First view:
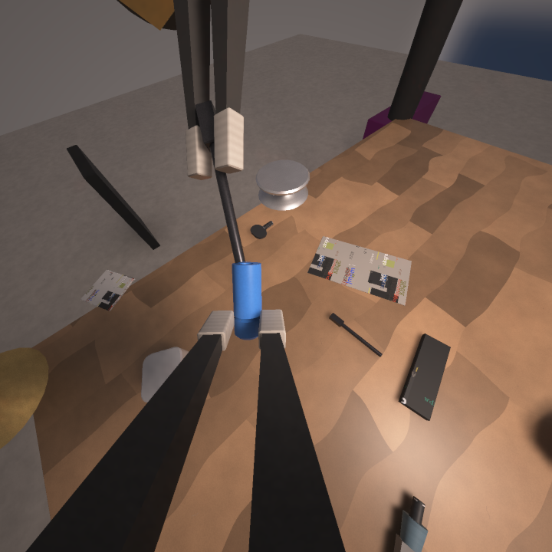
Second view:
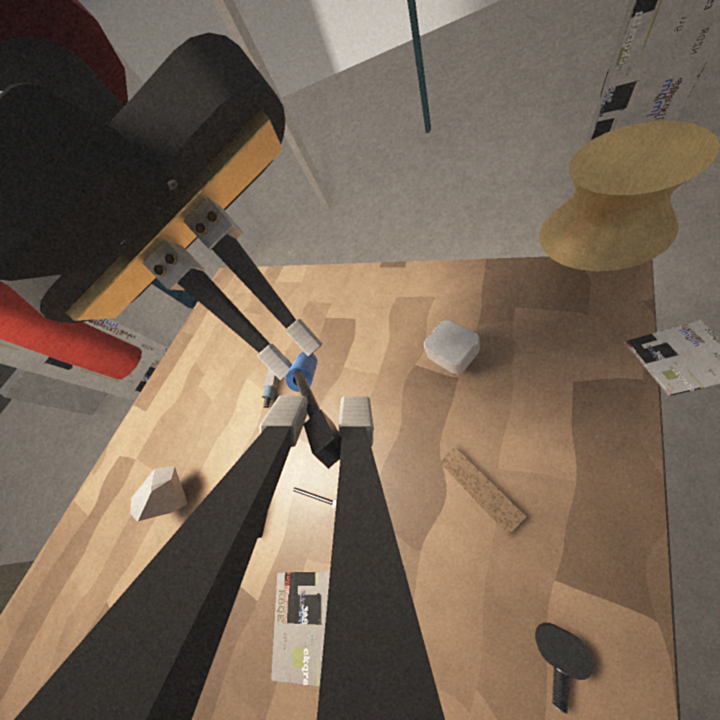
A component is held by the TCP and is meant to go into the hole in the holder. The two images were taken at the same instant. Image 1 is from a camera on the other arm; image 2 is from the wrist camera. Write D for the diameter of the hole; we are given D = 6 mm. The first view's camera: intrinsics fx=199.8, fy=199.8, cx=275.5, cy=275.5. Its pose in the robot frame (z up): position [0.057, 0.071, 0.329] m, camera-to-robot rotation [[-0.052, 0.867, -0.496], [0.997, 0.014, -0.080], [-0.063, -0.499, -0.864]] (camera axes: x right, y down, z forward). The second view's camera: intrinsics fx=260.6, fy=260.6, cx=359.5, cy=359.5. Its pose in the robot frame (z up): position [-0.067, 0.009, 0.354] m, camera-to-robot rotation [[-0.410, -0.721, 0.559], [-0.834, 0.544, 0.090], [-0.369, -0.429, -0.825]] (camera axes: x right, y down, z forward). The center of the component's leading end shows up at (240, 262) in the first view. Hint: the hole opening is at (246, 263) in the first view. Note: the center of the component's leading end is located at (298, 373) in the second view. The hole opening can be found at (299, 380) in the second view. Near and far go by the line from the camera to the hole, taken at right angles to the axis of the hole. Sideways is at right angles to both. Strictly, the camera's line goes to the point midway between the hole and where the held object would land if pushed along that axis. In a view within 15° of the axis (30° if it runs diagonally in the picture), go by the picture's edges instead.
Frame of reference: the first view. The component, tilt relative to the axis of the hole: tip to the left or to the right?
right
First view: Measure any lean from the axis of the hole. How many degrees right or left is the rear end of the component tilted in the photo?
11° left.
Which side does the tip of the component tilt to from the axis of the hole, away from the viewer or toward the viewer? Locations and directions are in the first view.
toward
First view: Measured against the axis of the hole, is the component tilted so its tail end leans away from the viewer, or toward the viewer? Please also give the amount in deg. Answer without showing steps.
11° away
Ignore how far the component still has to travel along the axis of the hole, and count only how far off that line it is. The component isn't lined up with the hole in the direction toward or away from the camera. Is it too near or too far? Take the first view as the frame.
Too near
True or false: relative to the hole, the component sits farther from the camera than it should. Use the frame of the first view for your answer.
False
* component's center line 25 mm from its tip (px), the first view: (227, 204)
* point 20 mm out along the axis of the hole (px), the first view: (245, 216)
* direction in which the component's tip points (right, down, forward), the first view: [0.21, 0.98, 0.01]
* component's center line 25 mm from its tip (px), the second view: (306, 392)
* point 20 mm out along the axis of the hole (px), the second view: (291, 396)
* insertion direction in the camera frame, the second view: [-0.08, -0.27, 0.96]
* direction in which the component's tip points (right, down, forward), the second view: [-0.34, -0.25, 0.91]
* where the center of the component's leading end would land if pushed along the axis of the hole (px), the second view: (298, 373)
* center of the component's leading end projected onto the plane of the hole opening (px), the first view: (240, 264)
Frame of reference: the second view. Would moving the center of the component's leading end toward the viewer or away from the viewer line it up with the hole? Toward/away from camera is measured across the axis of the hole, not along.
away
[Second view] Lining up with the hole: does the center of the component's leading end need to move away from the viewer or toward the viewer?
away
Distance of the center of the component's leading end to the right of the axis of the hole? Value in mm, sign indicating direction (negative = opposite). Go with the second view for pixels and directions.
-1.5
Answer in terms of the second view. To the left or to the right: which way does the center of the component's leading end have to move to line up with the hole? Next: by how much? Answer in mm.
1.5 mm right
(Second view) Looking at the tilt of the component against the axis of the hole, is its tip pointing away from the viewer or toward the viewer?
away
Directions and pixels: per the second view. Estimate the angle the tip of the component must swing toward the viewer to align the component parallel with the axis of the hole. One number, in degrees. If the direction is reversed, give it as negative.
+7
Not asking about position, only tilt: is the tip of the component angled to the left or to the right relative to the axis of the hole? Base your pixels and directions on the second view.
left
